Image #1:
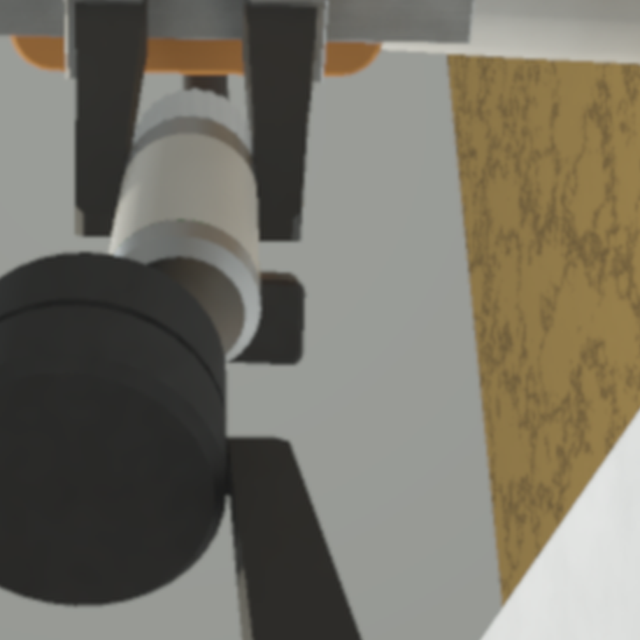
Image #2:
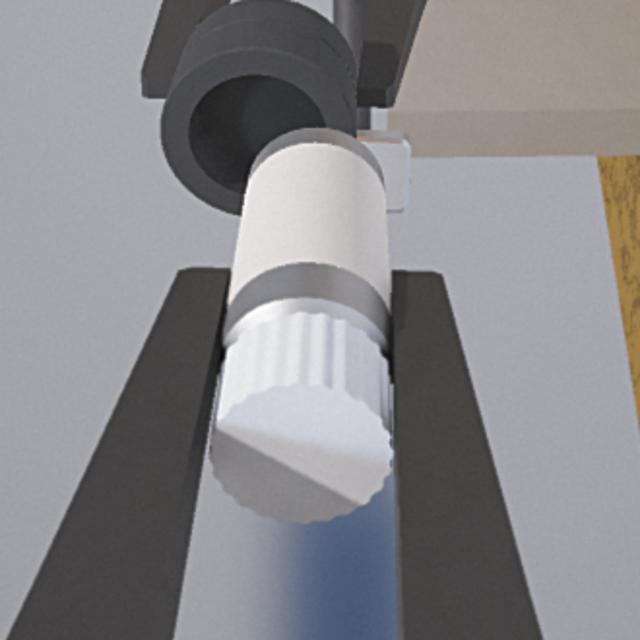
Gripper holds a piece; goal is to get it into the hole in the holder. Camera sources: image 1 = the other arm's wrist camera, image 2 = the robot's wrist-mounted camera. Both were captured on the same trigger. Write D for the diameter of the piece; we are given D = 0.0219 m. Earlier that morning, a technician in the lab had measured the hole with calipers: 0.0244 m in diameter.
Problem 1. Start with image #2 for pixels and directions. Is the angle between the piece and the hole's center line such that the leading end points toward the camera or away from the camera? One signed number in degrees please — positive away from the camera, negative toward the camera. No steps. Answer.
1
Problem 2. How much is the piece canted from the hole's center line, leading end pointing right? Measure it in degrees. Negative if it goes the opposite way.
-1
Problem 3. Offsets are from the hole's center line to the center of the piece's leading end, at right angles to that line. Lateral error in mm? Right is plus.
10.8 mm
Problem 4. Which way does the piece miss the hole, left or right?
right
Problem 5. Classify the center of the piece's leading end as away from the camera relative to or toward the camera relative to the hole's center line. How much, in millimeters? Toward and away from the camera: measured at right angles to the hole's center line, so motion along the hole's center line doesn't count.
Toward, 1.8 mm
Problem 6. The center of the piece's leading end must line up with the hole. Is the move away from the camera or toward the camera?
Away
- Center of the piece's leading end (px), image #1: (179, 314)
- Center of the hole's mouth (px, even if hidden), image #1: (90, 370)
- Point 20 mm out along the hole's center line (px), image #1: (103, 289)
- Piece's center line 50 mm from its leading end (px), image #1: (191, 162)
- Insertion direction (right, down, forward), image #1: [-0.06, 0.39, -0.92]
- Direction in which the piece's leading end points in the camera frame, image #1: [-0.07, 0.38, -0.92]
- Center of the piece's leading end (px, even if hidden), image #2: (317, 180)
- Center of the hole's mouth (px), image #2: (257, 137)
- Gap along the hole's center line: 14.7 mm
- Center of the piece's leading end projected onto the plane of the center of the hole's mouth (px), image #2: (320, 135)
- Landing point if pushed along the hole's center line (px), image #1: (176, 375)
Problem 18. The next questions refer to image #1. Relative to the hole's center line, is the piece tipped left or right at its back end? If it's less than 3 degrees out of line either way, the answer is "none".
none
